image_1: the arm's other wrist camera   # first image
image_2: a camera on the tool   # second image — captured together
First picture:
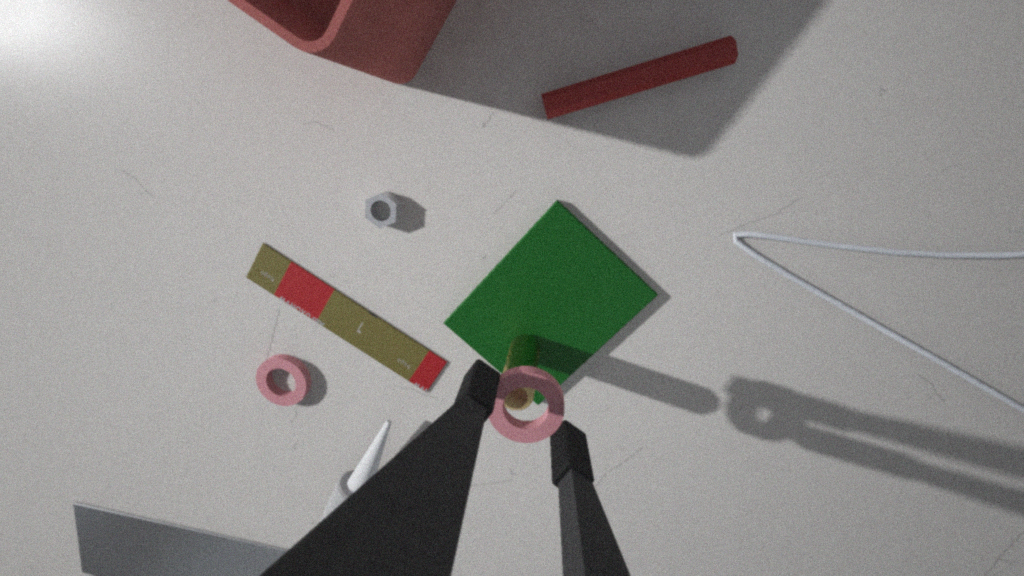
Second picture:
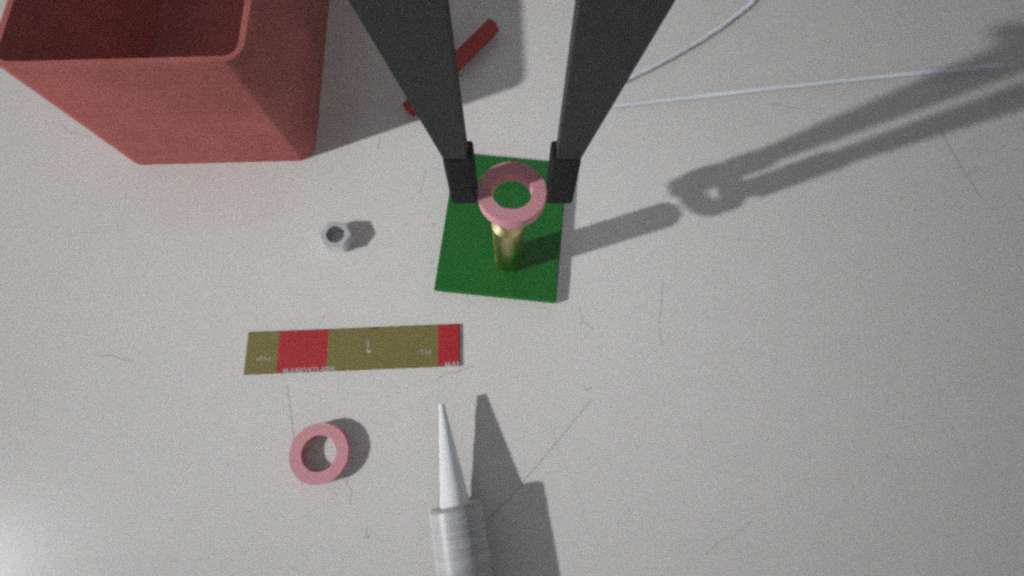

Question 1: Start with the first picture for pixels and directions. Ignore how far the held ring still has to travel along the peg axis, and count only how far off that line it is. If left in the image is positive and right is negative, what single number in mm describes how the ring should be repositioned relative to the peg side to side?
+4 mm
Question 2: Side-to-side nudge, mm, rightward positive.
-4 mm
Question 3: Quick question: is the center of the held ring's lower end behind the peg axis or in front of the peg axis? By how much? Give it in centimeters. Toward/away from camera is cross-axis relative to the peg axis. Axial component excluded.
0.4 cm in front
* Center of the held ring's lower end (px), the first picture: [526, 400]
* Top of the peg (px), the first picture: [515, 397]
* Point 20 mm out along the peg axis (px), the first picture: [508, 429]
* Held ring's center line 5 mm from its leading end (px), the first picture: [525, 408]
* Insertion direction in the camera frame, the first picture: [0.11, -0.28, 0.95]
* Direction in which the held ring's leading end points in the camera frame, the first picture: [0.07, -0.25, 0.96]
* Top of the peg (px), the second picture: [507, 220]
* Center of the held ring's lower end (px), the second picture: [511, 198]
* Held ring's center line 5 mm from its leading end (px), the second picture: [512, 191]
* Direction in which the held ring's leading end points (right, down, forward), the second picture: [-0.01, 0.32, 0.95]
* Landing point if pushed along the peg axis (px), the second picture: [511, 207]
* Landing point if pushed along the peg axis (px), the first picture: [527, 388]
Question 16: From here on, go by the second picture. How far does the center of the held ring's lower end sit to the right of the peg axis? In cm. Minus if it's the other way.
+0.2
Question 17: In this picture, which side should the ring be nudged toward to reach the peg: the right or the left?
It should be nudged toward the left.
